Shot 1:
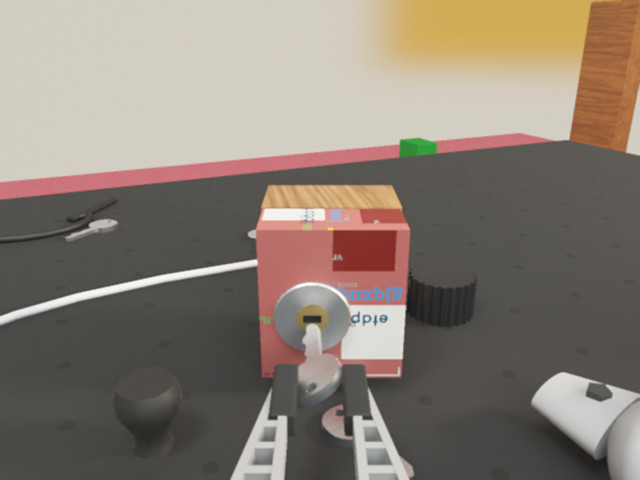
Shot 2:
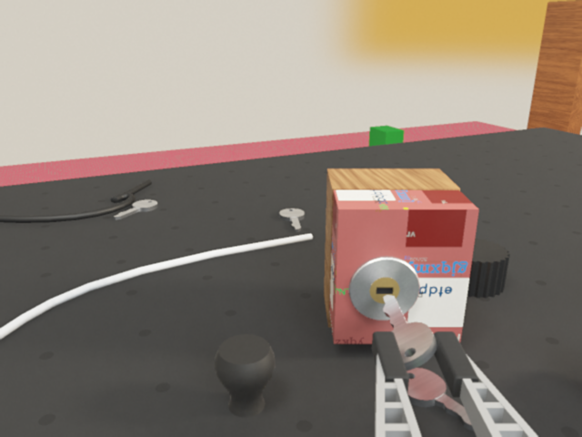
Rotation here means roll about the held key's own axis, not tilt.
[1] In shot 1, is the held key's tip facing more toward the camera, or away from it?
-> Away
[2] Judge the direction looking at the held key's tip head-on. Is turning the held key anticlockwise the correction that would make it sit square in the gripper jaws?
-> Yes
